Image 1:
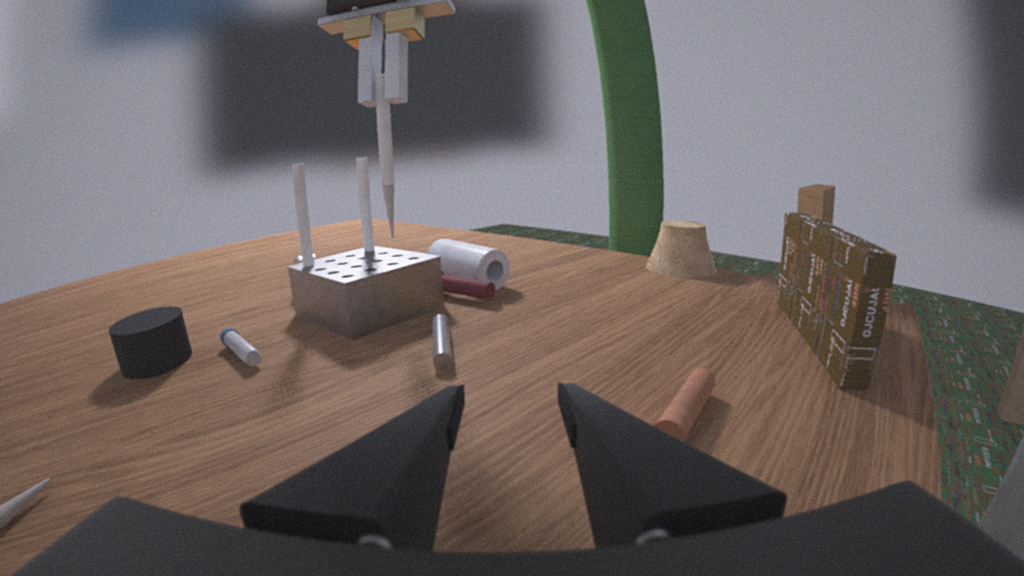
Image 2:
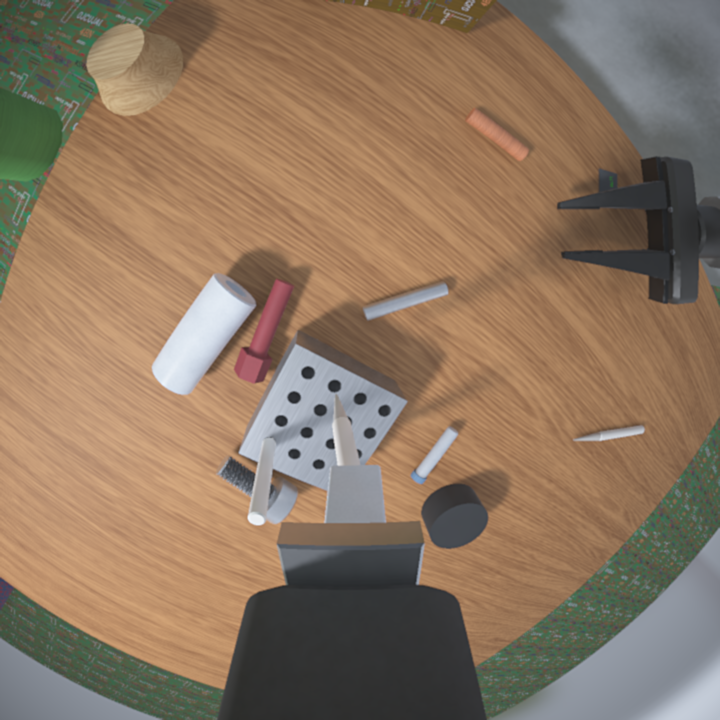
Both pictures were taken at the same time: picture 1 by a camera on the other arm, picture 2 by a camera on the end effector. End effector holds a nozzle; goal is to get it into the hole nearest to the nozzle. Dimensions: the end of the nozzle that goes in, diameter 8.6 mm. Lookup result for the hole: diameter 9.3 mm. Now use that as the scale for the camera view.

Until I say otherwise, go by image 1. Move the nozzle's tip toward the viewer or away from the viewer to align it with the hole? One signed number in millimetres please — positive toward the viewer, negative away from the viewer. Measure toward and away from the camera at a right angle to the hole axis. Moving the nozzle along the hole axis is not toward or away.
-1
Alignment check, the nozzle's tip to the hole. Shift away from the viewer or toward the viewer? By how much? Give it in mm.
1 mm away
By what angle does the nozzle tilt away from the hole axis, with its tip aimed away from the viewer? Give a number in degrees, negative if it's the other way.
0
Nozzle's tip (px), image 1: [392, 237]
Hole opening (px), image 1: [392, 263]
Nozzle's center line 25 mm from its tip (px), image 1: [389, 202]
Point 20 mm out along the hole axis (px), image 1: [390, 236]
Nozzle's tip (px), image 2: [336, 395]
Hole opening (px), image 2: [334, 386]
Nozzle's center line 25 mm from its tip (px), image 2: [339, 413]
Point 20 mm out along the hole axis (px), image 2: [336, 398]
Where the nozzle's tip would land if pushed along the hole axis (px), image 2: [334, 383]
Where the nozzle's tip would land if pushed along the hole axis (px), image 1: [395, 263]
